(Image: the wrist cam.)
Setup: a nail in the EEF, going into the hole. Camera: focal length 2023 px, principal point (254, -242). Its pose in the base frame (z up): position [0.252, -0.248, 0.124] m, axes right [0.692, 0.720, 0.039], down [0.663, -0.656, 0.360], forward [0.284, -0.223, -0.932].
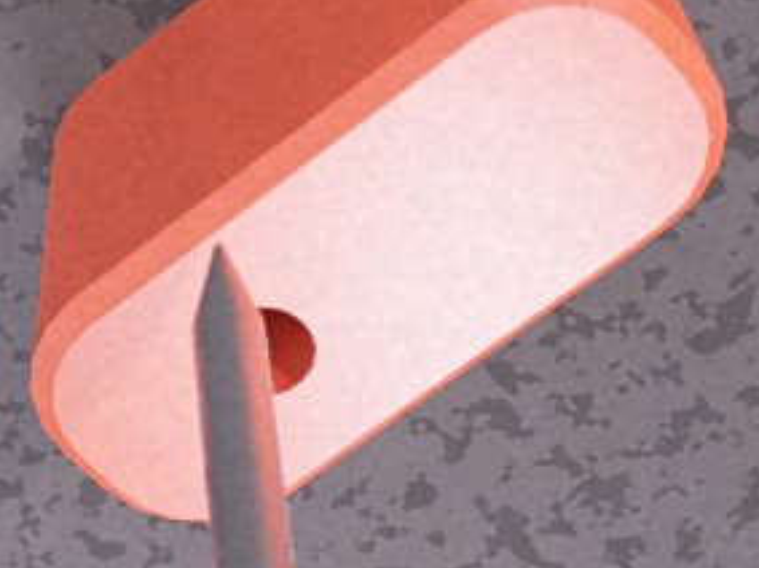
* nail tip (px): (218, 246)

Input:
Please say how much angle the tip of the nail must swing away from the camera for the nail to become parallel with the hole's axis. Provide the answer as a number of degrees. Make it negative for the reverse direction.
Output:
12

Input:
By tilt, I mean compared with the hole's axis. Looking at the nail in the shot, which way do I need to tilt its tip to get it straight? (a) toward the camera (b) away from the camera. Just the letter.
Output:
b
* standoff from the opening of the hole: 2.2 mm

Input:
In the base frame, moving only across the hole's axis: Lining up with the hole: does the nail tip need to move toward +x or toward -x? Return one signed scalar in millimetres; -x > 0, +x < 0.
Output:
-9.6
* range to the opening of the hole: 14.8 cm

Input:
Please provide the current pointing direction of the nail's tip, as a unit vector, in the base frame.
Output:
[-0.19, 0.10, -0.98]

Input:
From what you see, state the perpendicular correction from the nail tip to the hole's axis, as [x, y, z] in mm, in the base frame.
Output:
[9.6, -5.0, 0.0]

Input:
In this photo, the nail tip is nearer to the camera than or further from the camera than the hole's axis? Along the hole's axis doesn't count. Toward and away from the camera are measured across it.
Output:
nearer

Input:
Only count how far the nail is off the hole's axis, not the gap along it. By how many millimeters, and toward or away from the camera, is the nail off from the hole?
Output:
10.5 mm toward the camera.
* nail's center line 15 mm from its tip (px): (238, 428)
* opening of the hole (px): (261, 352)
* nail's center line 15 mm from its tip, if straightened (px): (224, 391)
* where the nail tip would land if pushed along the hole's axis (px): (217, 228)
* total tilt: 12°
